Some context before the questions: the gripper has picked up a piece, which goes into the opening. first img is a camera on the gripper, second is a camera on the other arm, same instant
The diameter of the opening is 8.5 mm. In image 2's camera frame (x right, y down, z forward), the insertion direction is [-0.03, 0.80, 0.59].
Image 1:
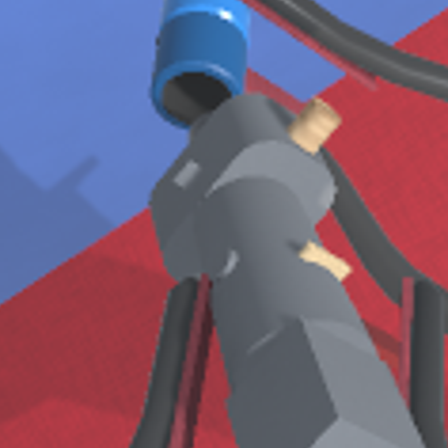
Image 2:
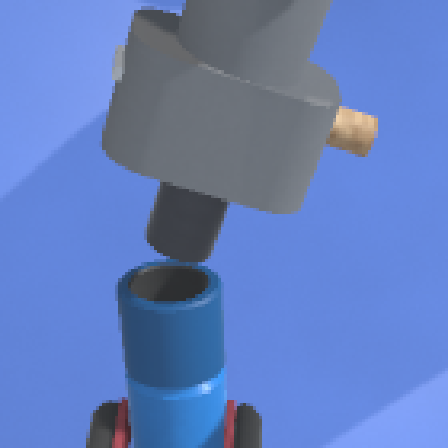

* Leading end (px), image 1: x=217, y=135
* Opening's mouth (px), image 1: x=197, y=99
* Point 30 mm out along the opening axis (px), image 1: x=177, y=273
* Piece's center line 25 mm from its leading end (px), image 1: x=255, y=240
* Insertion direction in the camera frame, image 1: [-0.06, -0.75, 0.66]
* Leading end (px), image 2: x=177, y=245
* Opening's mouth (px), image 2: x=169, y=282
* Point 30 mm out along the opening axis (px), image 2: x=149, y=7
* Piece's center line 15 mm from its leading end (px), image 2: x=219, y=117
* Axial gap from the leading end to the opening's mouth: 6 mm
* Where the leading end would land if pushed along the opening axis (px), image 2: x=181, y=293
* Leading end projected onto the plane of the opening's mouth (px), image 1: x=220, y=104

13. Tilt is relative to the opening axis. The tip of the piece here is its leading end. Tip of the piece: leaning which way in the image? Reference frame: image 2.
Left

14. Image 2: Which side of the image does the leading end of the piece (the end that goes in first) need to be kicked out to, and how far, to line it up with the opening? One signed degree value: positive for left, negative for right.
-19°

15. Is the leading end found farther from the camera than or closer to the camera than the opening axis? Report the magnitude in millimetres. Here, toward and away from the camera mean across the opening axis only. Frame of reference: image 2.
3 mm closer

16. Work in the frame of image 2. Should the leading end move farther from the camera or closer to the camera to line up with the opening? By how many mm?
3 mm farther

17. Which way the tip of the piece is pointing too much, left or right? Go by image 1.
It points too much to the left.

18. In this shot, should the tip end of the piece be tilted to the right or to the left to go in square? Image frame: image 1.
It should be tilted to the right.

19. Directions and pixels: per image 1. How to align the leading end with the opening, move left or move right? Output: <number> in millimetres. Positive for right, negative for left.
-3

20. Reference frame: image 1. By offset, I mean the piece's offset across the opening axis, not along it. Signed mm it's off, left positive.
-3 mm

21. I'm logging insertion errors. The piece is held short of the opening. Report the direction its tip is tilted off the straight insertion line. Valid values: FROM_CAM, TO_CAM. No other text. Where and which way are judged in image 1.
FROM_CAM
